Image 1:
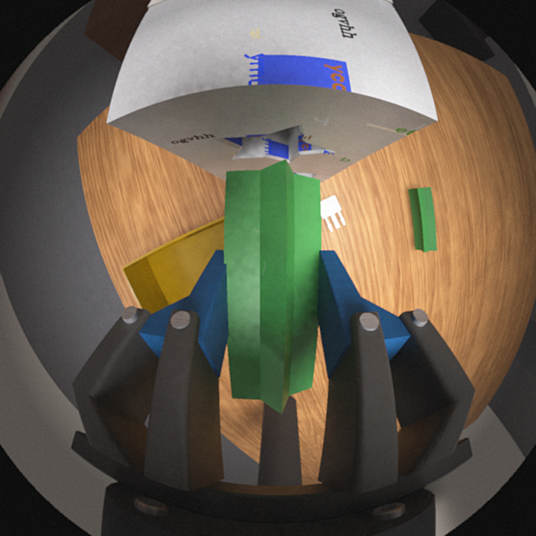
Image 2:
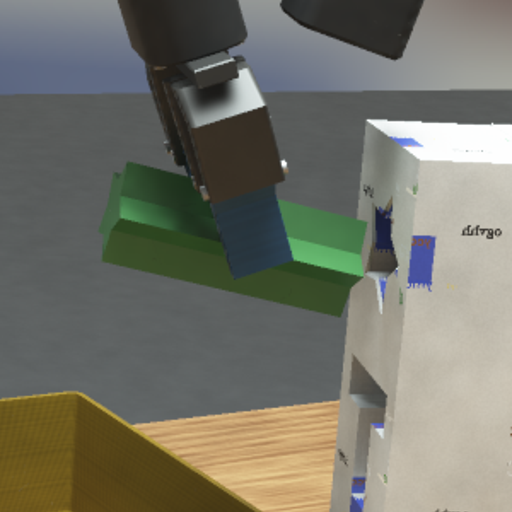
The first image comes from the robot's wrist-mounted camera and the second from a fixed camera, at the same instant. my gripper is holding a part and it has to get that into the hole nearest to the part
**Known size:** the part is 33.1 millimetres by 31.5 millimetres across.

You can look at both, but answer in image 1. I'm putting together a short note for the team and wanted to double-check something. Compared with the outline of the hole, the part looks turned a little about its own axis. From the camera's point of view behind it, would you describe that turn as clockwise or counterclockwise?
Counterclockwise
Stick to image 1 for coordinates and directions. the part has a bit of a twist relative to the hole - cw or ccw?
ccw
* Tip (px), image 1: (272, 179)
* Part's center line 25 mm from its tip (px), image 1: (271, 247)
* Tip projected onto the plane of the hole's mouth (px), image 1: (272, 153)
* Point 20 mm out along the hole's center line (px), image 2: (323, 248)
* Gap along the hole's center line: 10 mm
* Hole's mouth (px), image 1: (274, 148)
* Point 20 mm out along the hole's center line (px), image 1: (274, 205)
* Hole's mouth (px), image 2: (381, 250)
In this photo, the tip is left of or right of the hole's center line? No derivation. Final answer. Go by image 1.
Left
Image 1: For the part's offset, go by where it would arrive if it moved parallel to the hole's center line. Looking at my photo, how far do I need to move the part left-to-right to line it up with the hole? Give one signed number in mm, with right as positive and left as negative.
+1 mm
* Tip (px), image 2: (349, 266)
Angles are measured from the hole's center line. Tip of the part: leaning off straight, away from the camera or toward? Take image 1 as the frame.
Away
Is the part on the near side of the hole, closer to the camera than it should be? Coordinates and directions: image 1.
No
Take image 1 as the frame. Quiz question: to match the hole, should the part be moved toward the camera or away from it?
Toward it
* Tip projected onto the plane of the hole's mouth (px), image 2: (379, 267)
